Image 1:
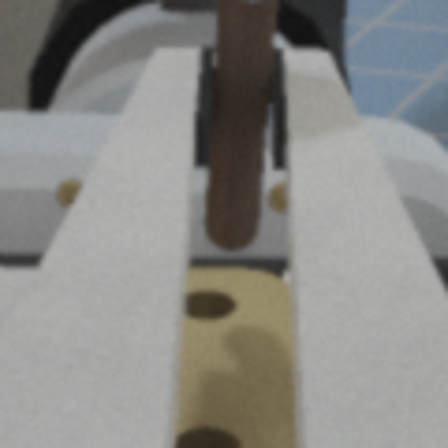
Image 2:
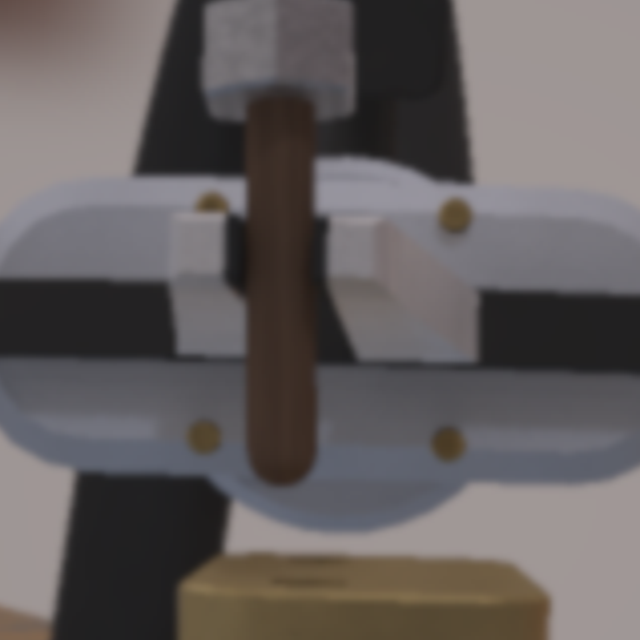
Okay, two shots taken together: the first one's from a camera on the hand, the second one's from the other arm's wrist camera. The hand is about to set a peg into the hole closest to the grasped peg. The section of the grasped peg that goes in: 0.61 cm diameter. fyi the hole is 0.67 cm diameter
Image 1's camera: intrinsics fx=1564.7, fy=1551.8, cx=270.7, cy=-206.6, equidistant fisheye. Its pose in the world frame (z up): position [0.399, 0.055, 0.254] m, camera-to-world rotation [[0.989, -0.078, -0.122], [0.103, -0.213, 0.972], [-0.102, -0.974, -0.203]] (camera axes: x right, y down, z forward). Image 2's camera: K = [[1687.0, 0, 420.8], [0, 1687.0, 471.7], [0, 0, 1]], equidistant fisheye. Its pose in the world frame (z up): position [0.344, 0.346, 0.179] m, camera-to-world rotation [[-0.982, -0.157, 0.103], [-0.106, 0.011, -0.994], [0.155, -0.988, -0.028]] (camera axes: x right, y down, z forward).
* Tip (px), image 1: (230, 246)
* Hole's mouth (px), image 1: (207, 305)
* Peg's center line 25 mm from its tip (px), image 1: (244, 46)
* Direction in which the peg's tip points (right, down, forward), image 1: [-0.07, 0.95, 0.29]
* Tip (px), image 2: (282, 486)
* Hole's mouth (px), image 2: (308, 582)
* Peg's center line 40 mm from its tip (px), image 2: (280, 35)
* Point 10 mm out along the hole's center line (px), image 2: (311, 464)
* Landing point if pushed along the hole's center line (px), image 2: (279, 581)
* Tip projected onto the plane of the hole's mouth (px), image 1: (229, 307)
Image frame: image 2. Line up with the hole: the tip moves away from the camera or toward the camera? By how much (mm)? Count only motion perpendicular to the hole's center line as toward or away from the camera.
Toward, 1 mm
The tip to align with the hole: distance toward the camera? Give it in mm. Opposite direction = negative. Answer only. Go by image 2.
1
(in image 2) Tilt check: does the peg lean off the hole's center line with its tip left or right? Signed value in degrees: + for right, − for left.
2
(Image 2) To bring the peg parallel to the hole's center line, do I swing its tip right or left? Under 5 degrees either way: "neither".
neither
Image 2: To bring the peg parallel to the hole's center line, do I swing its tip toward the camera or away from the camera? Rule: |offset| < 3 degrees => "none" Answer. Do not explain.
Away
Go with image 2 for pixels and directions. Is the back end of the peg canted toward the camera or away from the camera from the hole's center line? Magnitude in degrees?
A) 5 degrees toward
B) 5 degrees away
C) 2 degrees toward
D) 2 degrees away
B
